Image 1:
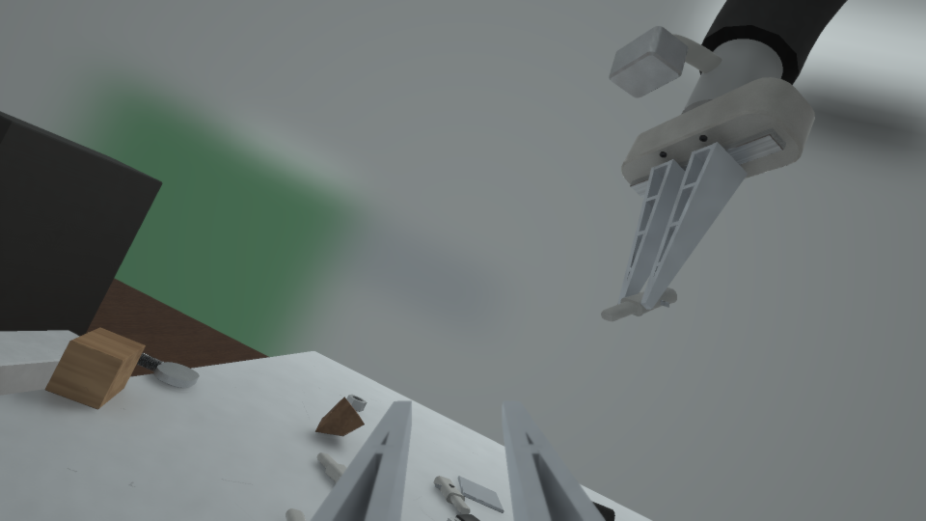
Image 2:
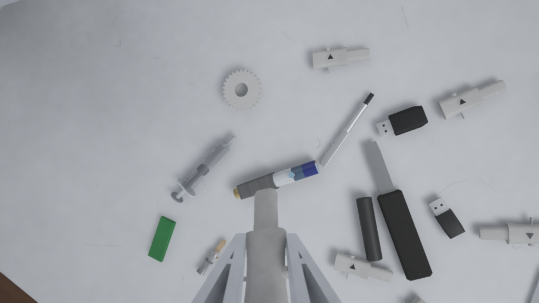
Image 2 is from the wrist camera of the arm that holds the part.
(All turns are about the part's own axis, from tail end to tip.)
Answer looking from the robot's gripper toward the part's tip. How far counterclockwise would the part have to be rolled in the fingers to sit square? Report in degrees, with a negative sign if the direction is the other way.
-21
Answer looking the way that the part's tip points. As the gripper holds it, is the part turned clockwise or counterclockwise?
Counterclockwise
